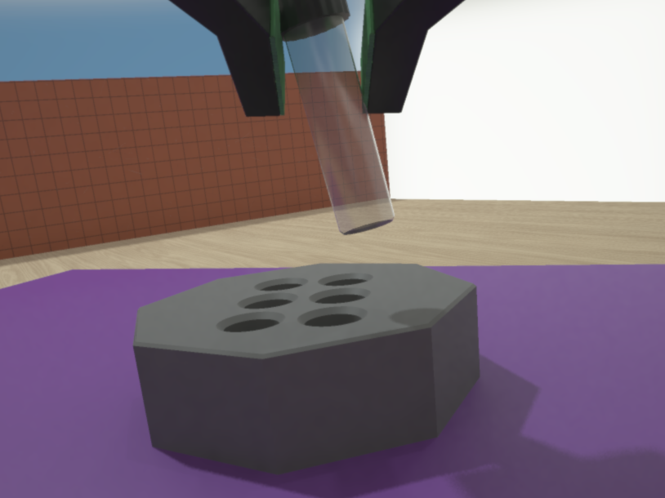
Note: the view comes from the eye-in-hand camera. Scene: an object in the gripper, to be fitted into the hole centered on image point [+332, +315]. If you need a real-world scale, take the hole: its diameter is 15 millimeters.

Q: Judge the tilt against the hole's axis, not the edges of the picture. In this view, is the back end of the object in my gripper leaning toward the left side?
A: Yes
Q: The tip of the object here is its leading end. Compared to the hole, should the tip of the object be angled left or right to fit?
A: Left.
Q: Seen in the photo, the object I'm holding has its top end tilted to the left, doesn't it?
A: Yes
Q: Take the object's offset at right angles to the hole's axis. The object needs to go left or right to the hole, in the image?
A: Left
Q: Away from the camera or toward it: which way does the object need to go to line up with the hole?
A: toward
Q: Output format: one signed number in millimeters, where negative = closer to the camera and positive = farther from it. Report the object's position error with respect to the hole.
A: 2
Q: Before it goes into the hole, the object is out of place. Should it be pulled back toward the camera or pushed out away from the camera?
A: Pulled back
